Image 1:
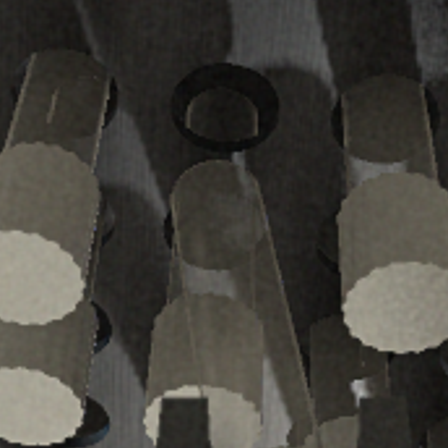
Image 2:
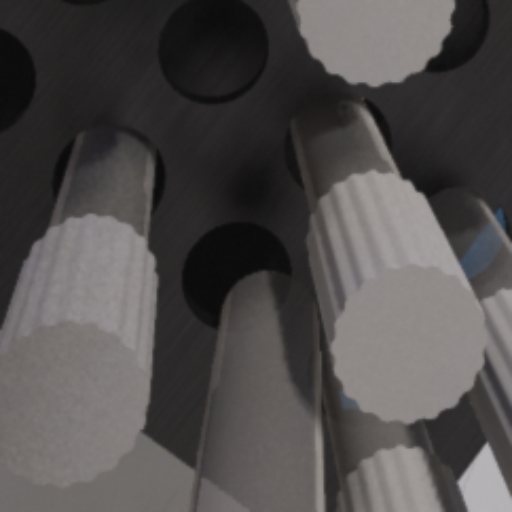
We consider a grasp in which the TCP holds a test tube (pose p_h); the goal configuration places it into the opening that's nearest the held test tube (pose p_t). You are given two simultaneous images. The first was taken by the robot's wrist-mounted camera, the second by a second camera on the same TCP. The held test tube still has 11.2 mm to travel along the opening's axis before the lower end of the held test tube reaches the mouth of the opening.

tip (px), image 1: (214, 192)
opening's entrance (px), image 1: (225, 109)
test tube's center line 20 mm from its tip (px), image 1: (237, 310)
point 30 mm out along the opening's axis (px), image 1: (214, 276)
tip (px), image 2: (270, 316)
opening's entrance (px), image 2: (237, 276)
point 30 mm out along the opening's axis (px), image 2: (255, 508)
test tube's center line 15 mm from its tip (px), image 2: (263, 419)
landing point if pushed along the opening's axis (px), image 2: (261, 252)
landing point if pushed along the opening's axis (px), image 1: (218, 135)
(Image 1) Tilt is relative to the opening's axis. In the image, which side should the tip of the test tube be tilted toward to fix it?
Right
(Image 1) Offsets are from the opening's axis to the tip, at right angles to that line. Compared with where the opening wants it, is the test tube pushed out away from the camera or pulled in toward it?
Pushed out
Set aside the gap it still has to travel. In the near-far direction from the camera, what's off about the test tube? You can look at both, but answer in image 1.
It's too far from the camera.
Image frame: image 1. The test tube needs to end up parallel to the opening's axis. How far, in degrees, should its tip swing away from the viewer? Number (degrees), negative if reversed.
-1
